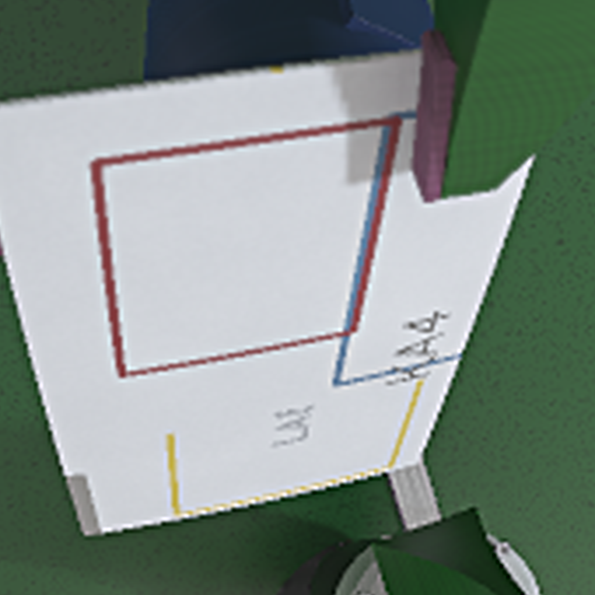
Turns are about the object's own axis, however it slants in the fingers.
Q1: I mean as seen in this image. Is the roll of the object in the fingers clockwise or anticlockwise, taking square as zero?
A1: anticlockwise
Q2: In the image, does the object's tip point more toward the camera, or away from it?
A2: away
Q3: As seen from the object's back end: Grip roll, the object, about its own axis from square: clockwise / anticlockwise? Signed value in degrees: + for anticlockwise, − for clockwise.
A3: 7
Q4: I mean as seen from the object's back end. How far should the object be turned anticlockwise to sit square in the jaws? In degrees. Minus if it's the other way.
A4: -7
